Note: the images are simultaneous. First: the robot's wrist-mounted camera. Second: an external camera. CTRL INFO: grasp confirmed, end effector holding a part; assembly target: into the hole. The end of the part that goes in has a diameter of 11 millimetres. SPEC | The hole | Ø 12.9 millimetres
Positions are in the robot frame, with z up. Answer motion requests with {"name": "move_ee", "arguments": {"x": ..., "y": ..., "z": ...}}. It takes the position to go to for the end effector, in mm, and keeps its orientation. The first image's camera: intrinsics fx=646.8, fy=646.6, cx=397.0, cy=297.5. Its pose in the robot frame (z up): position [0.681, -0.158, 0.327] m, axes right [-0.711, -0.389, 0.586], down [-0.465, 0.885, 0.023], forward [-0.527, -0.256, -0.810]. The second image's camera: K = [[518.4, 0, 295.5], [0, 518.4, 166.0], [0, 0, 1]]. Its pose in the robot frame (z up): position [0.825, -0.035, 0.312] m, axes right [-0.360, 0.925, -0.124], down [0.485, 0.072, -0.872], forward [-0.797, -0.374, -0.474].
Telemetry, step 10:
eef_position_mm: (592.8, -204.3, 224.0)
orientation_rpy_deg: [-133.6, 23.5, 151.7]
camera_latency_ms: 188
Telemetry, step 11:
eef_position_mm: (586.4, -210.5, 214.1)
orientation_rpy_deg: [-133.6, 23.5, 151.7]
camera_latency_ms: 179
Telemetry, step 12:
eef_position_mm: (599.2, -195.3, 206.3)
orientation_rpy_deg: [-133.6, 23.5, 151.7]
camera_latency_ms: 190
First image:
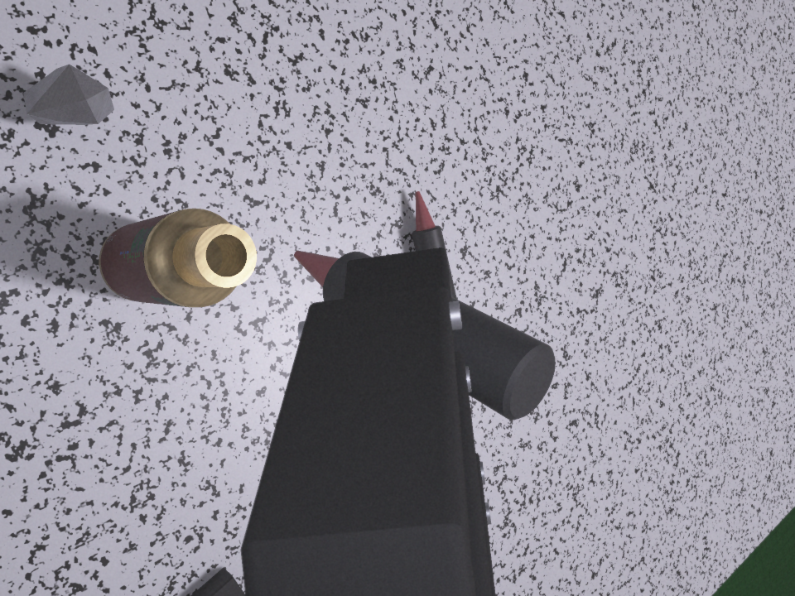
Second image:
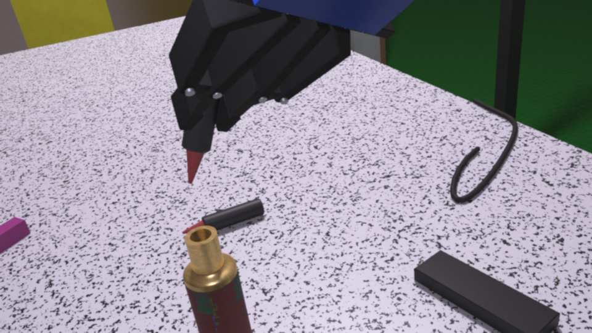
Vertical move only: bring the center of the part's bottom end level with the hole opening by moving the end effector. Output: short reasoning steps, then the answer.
Now at (599.2, -195.3, 206.3)
Move by (0.0, 0.0, -31.5)
x: 599.2 + 0.0 = 599.2
y: -195.3 + 0.0 = -195.3
z: 206.3 - 31.5 = 174.8
So: {"name": "move_ee", "arguments": {"x": 599.2, "y": -195.3, "z": 174.8}}

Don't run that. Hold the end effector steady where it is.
{"name": "move_ee", "arguments": {"x": 599.2, "y": -195.3, "z": 206.3}}

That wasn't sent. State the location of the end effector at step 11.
(586.4, -210.5, 214.1)
